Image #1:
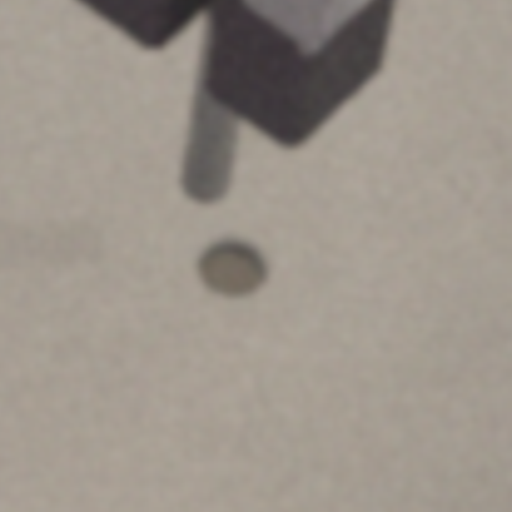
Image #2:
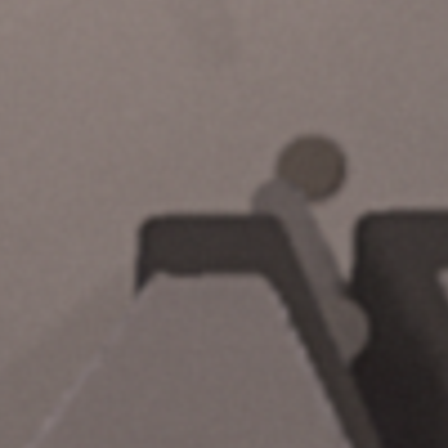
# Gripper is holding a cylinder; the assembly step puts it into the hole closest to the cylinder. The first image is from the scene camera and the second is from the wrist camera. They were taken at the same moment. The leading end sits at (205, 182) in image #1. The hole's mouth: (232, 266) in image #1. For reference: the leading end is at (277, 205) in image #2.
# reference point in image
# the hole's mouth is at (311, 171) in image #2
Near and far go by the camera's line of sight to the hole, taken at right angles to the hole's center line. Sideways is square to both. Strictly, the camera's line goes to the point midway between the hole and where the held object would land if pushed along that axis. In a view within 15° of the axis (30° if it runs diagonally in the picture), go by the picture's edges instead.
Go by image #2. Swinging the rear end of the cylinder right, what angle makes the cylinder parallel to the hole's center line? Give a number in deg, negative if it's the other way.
0
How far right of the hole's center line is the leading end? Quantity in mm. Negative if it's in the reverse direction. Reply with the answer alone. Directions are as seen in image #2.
-3
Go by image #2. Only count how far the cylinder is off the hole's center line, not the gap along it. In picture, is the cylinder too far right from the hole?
No
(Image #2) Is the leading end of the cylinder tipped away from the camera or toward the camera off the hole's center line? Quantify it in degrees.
0 degrees
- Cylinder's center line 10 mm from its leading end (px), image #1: (216, 108)
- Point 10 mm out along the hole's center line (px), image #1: (244, 195)
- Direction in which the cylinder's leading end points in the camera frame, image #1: [-0.05, 0.60, 0.80]
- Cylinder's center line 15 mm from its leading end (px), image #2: (304, 264)
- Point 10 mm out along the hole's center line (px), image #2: (329, 205)
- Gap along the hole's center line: 9 mm
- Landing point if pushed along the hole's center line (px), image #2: (264, 176)
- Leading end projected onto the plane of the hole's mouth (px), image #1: (195, 243)
